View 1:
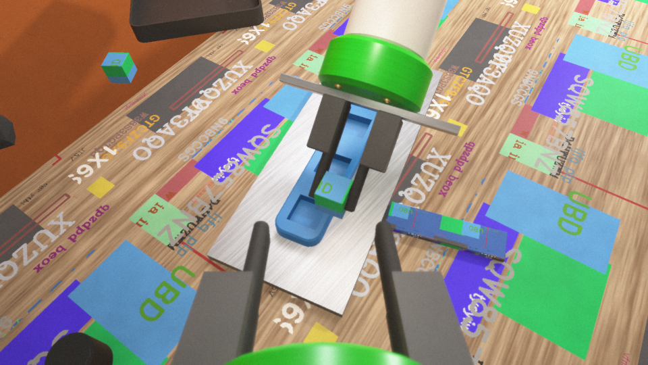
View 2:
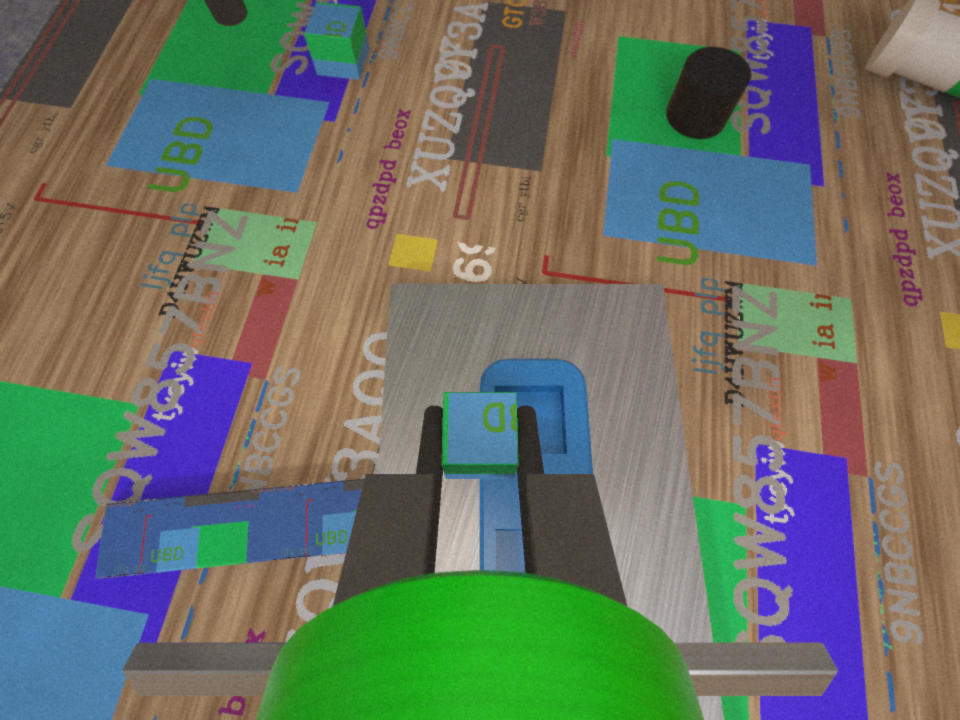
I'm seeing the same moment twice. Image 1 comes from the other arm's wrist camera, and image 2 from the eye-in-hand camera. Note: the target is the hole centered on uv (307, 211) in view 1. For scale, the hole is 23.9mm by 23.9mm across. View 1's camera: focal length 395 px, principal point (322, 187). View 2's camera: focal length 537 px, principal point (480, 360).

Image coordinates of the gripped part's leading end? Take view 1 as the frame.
(334, 202)

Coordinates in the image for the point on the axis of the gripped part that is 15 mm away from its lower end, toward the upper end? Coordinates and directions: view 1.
(334, 192)

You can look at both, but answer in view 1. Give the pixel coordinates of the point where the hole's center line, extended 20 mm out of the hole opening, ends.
(306, 197)

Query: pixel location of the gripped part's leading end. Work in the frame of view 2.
(479, 445)

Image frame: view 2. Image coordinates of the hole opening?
(529, 418)

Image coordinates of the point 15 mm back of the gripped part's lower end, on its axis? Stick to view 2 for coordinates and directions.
(479, 433)

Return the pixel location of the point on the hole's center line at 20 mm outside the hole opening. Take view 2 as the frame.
(535, 401)

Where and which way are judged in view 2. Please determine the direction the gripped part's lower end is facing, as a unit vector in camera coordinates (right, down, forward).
[0.00, 0.39, 0.92]

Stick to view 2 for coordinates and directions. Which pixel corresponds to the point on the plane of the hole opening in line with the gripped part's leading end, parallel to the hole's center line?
(479, 450)

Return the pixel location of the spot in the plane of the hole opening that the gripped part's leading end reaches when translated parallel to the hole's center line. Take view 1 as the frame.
(334, 208)

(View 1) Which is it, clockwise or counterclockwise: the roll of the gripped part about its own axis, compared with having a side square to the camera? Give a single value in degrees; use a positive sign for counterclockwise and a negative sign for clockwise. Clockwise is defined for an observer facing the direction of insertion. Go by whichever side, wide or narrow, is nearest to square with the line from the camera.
-23

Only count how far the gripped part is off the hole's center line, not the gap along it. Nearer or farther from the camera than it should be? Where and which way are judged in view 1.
farther

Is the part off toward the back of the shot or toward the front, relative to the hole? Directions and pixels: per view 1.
Toward the back

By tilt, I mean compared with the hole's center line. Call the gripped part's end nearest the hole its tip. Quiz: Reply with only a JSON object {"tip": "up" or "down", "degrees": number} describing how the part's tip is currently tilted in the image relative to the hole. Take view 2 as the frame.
{"tip": "down", "degrees": 2}

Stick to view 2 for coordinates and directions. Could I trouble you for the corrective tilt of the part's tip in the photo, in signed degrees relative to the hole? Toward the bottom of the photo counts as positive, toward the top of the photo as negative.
-2°

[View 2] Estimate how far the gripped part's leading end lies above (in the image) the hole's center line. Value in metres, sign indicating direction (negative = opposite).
-0.0108

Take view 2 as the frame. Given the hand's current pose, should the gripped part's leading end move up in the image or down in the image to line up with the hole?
Up
